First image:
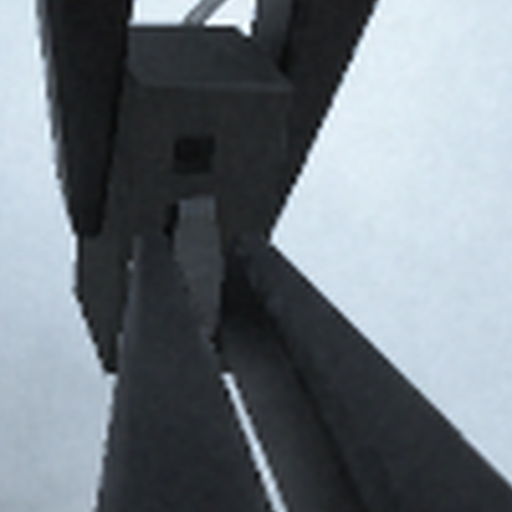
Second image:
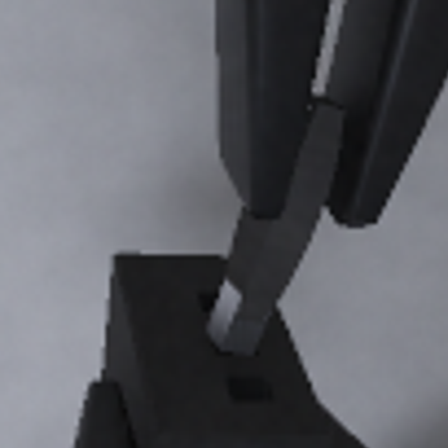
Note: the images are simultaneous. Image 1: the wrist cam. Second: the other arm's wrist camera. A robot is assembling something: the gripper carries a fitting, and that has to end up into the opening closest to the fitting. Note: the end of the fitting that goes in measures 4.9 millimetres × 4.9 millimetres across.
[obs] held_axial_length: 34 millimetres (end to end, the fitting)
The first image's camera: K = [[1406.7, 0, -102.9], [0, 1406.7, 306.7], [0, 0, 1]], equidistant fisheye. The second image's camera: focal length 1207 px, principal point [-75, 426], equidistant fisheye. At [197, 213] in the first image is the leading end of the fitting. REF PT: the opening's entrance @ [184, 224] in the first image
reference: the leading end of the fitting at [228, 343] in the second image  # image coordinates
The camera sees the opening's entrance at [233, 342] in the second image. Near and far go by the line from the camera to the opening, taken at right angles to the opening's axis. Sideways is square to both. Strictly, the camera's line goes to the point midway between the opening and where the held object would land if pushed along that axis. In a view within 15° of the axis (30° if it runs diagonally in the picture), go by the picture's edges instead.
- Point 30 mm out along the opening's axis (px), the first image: [245, 331]
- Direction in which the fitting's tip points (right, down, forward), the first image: [0.18, -0.54, 0.83]
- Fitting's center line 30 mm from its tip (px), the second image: [312, 128]
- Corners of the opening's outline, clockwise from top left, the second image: [208, 330], [249, 331], [258, 354], [216, 353]
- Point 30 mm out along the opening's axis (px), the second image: [264, 128]
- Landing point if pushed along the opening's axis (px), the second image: [227, 351]
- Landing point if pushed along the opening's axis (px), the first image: [195, 209]
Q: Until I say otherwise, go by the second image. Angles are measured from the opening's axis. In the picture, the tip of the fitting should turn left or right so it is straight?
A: right
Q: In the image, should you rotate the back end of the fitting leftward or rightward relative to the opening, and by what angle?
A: Leftward, 12°
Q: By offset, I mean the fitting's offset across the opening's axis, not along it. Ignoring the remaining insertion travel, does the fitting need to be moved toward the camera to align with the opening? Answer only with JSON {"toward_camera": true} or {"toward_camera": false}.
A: {"toward_camera": false}
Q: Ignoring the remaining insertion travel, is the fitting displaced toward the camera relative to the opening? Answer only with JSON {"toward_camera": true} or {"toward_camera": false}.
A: {"toward_camera": true}
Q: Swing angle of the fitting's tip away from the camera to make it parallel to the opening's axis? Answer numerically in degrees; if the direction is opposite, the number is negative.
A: 9
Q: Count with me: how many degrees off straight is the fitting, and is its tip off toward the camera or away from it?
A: 9 degrees, toward the camera.
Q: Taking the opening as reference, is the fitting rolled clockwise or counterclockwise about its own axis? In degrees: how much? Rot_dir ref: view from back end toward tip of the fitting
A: Can't tell exactly from this view: probably between 18° clockwise and 18° counterclockwise. A closer look or another angle would help.
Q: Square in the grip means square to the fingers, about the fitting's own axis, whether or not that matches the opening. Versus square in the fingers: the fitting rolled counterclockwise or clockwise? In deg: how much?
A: Hard to tell from this view: somewhere between 2° clockwise and 34° counterclockwise. I'd look again from closer, or from another side.
